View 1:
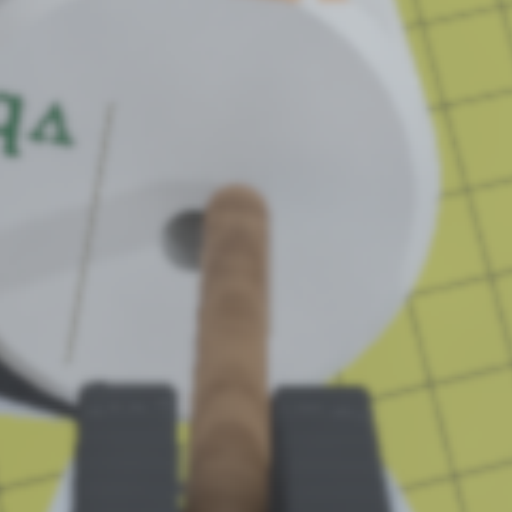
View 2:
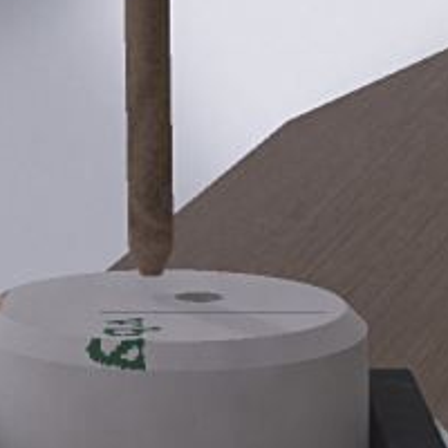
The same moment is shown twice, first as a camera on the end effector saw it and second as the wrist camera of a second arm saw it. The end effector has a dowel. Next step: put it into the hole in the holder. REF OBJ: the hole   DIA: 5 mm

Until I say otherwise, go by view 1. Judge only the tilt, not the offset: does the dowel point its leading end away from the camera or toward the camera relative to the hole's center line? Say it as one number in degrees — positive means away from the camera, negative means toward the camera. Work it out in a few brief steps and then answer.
Leading end at [237, 198]
30 mm back along its center line: [229, 409]
If it were straight, that would be at [257, 421]
The difference has a component of 13.4 px toward the camera
At about 15.49 px/mm, that's 13.4 / 15.49 = 0.9 mm
Its rear end leans asin(0.9 / 30) = 2° that way, so its leading end points away from the camera
Answer: 2
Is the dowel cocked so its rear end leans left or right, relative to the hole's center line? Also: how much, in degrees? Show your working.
Leading end at [237, 198]
30 mm back along its center line: [229, 409]
If it were straight, that would be at [257, 421]
The difference has a component of 27.4 px left
At about 17.1 px/mm, that's 27.4 / 17.1 = 1.6 mm
Its rear end leans asin(1.6 / 30) = 3° that way, so its leading end points right
Answer: Left, 3°
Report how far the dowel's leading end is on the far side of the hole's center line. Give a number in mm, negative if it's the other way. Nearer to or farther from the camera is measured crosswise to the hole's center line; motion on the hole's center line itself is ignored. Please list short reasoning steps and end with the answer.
View 1: leading end at [237, 198], hole at [194, 240]
View 2: leading end at [151, 274], hole at [198, 296]
Let g be the gap along the axis, d the offset away from view 1's camera, and s the offset to the right in view 1
s ≈ 3.4 mm
In view 1 it looks -2.9 mm out along the axis: 0.44 g + 0.9 d - 0.02 s = -2.9
In view 2 it looks 2.2 mm out along the axis: 0.98 g + 0.06 d + 0.18 s = 2.2
Solving: g = 1.9 mm, d = -4.1 mm
Answer: -4.1
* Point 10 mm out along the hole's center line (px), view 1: [196, 307]
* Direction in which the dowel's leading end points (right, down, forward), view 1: [0.06, -0.19, 0.98]
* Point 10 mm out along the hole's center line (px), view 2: [198, 196]
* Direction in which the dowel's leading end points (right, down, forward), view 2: [0.02, 1.00, 0.00]
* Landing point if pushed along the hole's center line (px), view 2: [151, 292]
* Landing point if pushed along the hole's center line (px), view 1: [236, 187]
